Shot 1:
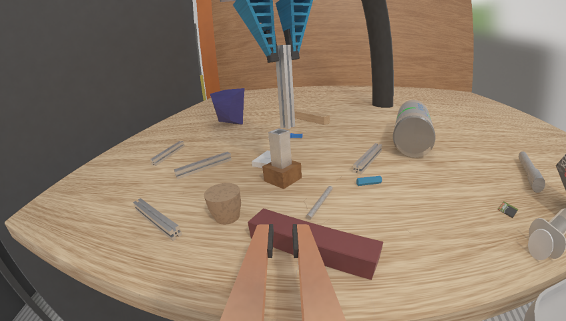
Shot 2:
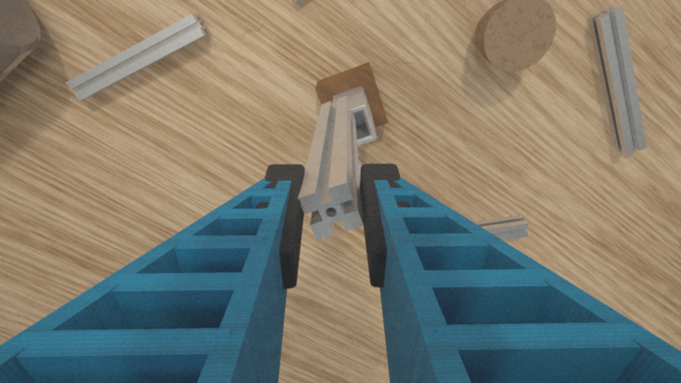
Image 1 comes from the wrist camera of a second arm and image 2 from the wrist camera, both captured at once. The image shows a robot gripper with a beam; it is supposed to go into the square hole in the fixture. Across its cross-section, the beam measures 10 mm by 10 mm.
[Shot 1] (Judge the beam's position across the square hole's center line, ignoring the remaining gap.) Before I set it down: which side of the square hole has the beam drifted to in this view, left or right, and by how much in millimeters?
Right, 8.9 millimeters
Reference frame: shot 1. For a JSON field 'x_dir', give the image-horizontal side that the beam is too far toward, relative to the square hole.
right
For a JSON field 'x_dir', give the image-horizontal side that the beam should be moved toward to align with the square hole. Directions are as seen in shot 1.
left
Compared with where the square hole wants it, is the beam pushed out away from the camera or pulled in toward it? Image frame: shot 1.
Pulled in
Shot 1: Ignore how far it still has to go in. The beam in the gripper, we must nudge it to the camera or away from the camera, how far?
Away from the camera, 4.5 mm.
